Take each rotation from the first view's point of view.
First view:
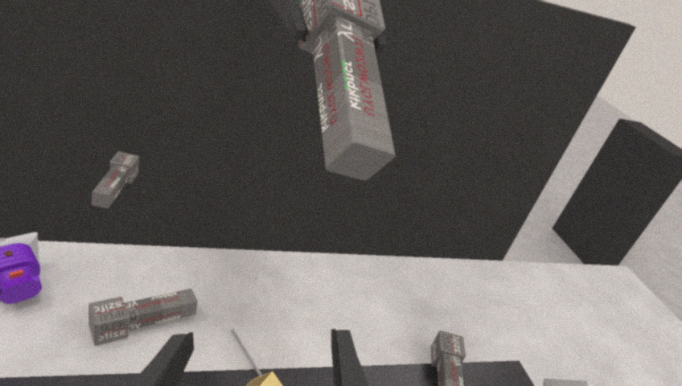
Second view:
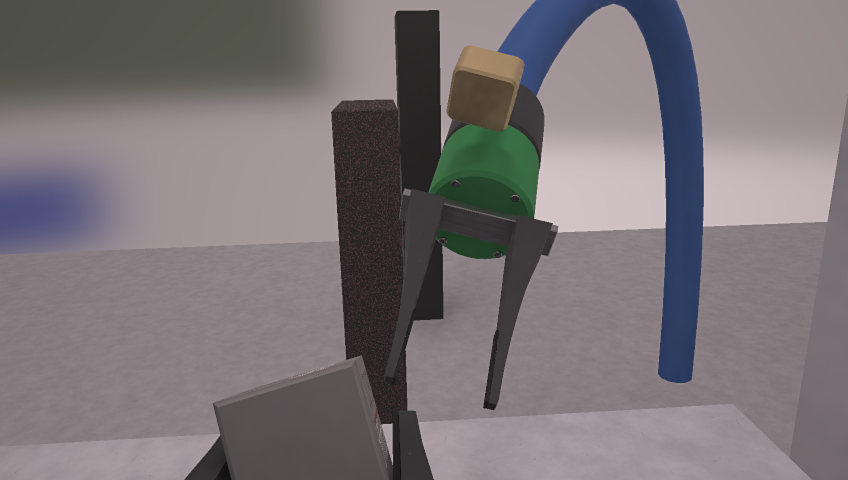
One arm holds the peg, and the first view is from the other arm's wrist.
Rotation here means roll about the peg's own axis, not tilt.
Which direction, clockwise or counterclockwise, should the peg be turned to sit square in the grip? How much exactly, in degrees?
Counterclockwise, 16°
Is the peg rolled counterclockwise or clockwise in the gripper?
Clockwise
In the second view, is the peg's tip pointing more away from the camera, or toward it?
Away
